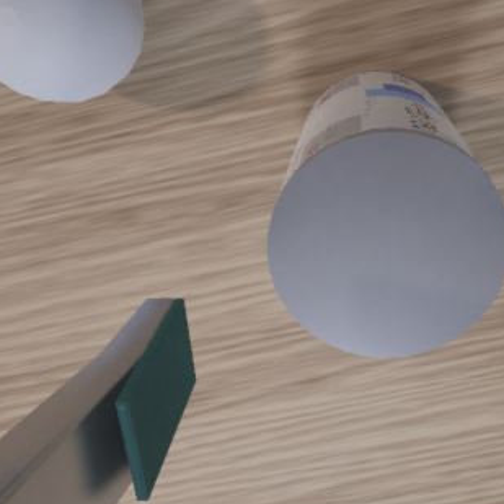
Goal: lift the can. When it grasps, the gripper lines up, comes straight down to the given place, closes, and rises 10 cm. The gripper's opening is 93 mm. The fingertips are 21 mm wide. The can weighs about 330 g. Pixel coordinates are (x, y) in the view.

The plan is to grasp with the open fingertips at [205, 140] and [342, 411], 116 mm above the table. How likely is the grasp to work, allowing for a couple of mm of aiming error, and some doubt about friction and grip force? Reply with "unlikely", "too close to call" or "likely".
unlikely
